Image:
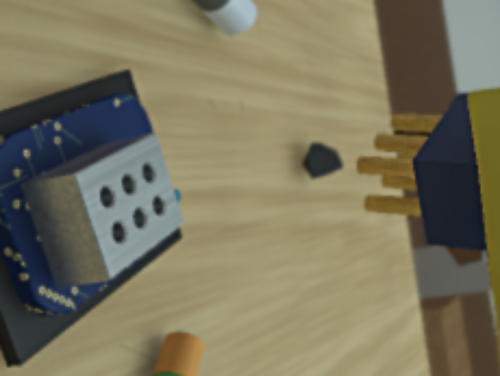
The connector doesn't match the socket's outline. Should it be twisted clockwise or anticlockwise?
clockwise
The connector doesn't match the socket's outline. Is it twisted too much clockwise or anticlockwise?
anticlockwise
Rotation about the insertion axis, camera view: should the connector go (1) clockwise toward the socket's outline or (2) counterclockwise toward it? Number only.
1
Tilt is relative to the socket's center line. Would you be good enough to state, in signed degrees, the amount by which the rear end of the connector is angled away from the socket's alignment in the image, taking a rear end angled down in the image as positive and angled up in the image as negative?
+12°
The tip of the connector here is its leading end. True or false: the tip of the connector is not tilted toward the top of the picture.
False
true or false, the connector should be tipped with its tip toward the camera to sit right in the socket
true
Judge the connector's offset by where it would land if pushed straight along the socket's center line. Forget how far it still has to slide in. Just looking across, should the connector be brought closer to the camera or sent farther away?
farther away
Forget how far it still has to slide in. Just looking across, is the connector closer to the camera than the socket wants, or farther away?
closer
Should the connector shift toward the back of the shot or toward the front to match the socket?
Toward the back
